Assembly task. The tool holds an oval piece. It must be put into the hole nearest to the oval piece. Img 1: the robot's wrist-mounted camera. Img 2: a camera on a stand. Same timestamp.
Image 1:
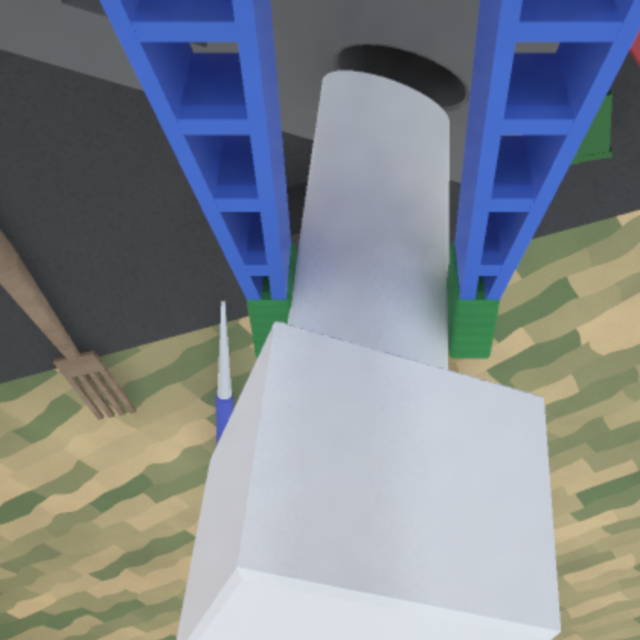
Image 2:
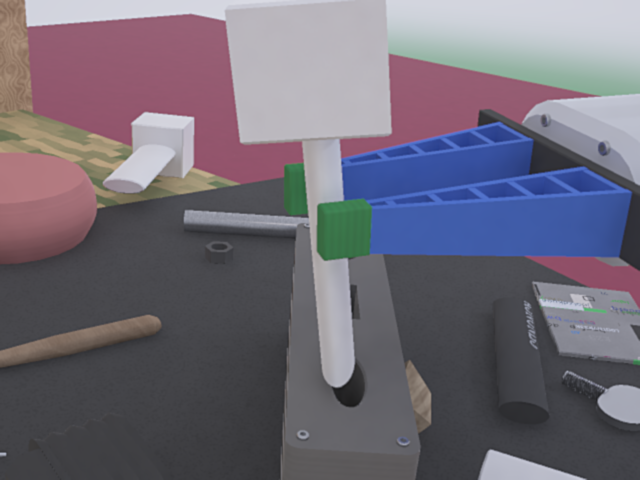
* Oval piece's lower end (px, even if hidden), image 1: x=387, y=100
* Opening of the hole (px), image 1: x=402, y=78
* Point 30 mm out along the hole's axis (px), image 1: x=407, y=148
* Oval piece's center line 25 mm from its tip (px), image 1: x=381, y=174
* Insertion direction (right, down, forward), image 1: [0.00, -0.74, 0.67]
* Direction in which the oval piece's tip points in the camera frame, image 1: [0.06, -0.83, 0.55]
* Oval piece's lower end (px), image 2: x=338, y=364
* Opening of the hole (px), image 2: x=348, y=379
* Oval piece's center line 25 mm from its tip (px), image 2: x=333, y=301
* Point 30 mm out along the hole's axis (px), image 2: x=356, y=305
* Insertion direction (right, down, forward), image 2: [-0.08, 0.91, 0.40]
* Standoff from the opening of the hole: 4.5 mm
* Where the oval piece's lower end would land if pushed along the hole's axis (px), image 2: x=337, y=374
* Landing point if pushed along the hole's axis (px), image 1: x=386, y=90
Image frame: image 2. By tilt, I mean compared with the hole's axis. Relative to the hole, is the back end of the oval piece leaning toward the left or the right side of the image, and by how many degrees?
Toward the left side, 9 degrees
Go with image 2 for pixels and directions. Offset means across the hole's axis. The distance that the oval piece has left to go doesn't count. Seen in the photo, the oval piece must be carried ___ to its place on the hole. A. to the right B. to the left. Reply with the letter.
A
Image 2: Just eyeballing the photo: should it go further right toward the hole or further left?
It should go further right.
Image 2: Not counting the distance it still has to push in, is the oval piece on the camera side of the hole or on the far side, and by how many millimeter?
On the far side, 2.1 mm.
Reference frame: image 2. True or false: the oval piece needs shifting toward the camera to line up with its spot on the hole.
True
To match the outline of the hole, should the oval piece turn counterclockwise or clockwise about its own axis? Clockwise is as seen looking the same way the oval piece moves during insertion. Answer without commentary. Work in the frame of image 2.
Counterclockwise
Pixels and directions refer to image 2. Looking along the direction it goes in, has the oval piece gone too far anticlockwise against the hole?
No
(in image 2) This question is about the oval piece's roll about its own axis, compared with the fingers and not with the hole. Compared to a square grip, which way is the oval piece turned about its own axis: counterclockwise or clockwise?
Clockwise
